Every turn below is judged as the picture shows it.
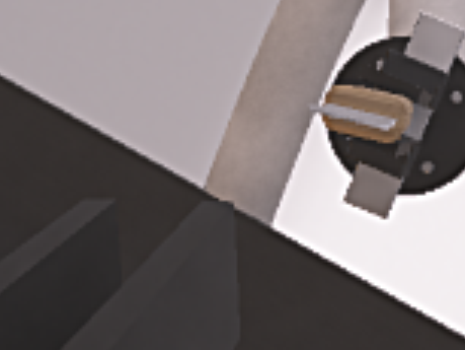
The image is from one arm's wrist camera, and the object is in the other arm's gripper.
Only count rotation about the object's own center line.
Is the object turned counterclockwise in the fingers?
Yes
